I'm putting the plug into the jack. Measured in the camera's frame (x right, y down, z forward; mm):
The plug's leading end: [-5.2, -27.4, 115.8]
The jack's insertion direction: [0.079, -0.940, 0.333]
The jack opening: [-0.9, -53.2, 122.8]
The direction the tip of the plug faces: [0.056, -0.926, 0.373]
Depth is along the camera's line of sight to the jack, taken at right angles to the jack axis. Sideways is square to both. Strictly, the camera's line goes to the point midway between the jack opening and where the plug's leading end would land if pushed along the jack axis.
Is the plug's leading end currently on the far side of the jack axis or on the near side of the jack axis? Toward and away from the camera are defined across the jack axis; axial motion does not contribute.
Far side

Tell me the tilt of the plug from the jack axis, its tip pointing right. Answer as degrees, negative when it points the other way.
-1

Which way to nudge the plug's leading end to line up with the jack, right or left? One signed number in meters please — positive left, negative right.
-0.0019

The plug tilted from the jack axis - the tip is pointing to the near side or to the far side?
Far side
